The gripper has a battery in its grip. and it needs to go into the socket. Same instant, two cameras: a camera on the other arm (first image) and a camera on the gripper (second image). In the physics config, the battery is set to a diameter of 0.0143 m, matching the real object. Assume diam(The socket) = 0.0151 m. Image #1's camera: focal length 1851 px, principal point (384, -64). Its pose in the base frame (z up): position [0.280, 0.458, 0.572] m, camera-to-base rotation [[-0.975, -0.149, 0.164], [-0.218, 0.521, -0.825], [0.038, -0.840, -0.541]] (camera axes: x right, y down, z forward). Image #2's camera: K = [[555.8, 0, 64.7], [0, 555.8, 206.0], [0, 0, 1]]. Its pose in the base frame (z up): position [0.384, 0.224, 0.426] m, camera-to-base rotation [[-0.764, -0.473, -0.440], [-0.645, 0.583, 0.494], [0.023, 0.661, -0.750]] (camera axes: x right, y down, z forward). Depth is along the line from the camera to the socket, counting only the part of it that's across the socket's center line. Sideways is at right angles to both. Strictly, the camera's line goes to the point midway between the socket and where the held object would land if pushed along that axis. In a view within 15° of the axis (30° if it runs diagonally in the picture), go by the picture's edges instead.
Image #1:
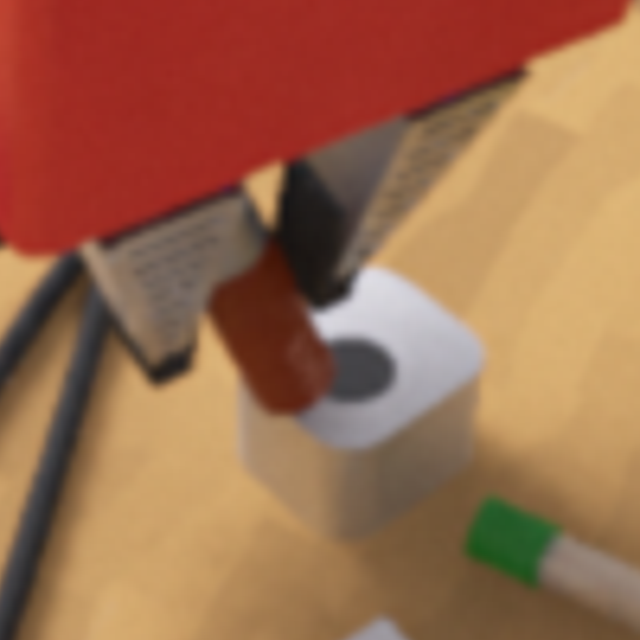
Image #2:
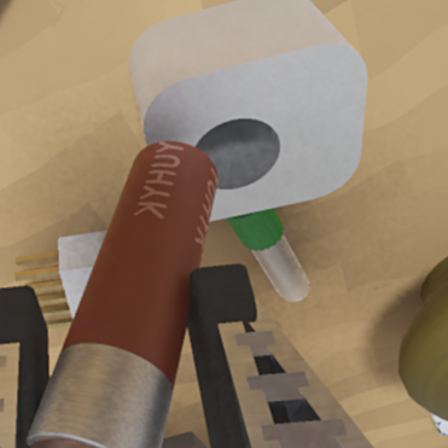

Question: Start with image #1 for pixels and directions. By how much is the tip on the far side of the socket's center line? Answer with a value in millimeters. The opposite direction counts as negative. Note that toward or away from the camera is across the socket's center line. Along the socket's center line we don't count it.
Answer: -5.8
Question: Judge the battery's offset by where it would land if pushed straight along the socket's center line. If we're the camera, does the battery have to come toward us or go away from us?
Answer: away from us
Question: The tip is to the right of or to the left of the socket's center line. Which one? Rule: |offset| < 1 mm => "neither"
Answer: left
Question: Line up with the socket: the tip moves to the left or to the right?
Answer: right
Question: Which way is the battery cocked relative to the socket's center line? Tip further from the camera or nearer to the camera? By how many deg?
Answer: 12.9° further
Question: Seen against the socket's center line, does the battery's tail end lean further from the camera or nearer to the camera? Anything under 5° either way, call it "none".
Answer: nearer
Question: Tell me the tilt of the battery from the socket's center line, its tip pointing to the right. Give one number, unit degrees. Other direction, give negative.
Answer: 15.9
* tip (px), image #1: (292, 377)
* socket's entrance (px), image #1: (351, 368)
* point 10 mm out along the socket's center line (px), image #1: (352, 324)
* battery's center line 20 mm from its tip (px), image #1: (256, 309)
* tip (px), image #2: (174, 174)
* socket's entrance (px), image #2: (235, 155)
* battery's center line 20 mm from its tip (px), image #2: (148, 262)
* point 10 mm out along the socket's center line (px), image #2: (251, 193)
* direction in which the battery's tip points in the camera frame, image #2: [0.32, -0.67, 0.67]
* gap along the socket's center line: 3.8 mm
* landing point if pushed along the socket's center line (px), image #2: (170, 160)
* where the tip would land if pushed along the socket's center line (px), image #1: (292, 394)
